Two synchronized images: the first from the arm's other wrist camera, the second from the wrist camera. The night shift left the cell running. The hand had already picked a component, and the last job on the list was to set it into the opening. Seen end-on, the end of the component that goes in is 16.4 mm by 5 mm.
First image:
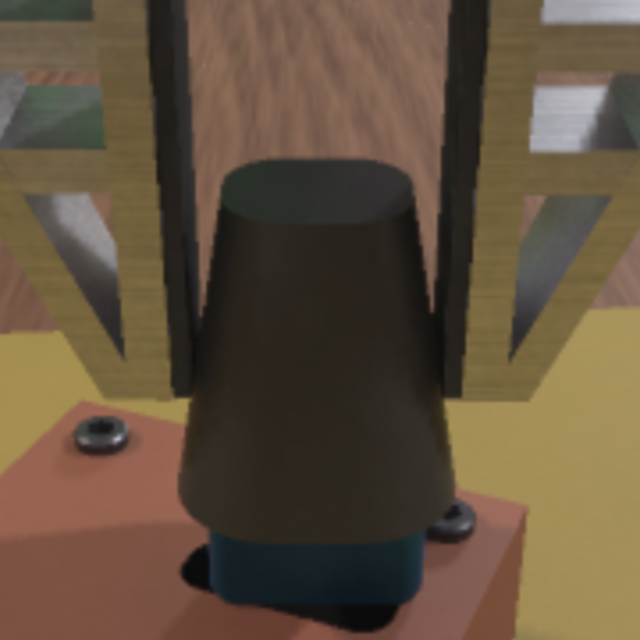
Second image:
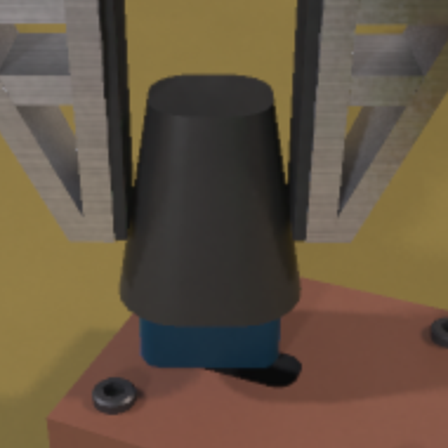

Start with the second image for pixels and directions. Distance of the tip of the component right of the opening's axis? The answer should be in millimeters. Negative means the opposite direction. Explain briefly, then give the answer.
Leading end at (209, 354), opening at (227, 356)
Gap along the axis ≈ 0.1 mm
Pushed straight in, it lands at (209, 355)
Its miss has a component of 17.9 px left
Scale that way ≈ 8.41 px/mm
Offset = 17.9 / 8.41 = 2.1 mm
So: -2.1
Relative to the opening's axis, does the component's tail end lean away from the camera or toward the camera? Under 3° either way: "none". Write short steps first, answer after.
If it were straight, the component would be seen about 51° from end-on
It's seen about 51° from end-on
Its tail end leans 51 - 51 = 0°
So: none
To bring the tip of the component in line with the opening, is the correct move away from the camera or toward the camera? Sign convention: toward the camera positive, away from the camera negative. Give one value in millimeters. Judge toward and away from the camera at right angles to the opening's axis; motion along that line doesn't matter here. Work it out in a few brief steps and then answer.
The second image: leading end at (209, 354), opening at (227, 356)
The first image: leading end at (316, 585), opening at (289, 585)
Let g be the gap along the axis, d the offset away from the second image's camera, and s the offset to the right in the second image
s ≈ -2.1 mm
In the second image it looks 0.2 mm out along the axis: 0.78 g + 0.63 d + 0.01 s = 0.2
In the first image it looks 0.0 mm out along the axis: 0.77 g - 0.63 d + 0.02 s = 0.0
Solving: g = 0.2 mm, d = 0.1 mm
So: +0.1
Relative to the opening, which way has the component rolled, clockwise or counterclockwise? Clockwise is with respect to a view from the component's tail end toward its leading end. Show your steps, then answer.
Across its leading end, its midline runs from (144, 354) to (275, 354)
Matched to the opening, that would run from (150, 339) to (271, 371)
So it's rolled about 23° counterclockwise
So: Counterclockwise
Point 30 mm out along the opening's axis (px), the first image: (285, 232)
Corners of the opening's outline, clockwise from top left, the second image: (170, 324), (307, 359), (290, 392), (148, 354)
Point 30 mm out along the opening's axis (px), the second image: (231, 124)
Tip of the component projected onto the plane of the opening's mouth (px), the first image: (316, 586)
